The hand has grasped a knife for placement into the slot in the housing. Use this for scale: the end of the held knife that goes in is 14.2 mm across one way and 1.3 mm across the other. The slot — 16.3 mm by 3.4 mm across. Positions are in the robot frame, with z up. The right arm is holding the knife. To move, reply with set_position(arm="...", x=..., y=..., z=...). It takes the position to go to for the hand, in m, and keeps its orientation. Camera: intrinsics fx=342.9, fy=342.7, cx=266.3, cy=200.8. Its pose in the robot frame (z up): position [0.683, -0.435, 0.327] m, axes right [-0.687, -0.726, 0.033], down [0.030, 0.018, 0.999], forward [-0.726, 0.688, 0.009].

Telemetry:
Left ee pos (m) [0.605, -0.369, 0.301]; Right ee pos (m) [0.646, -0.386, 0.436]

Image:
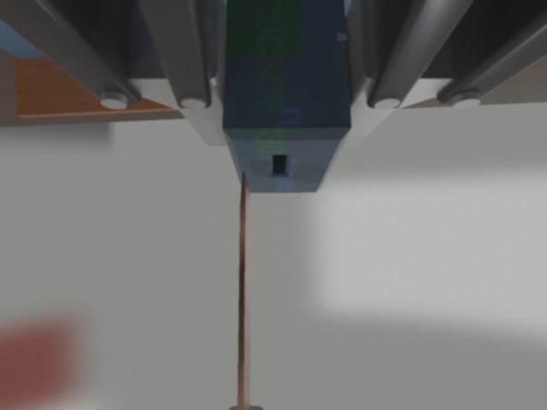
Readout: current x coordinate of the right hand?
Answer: 0.646 m

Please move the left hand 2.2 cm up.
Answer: set_position(arm="left", x=0.605, y=-0.369, z=0.323)

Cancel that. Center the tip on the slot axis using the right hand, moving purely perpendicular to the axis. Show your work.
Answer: Now at [0.646, -0.386, 0.436]
Move by [-0.005, -0.007, 0.000]
x: 0.646 - 0.005 = 0.641
y: -0.386 - 0.007 = -0.393
z: 0.436 + 0.000 = 0.436
=> set_position(arm="right", x=0.641, y=-0.393, z=0.436)
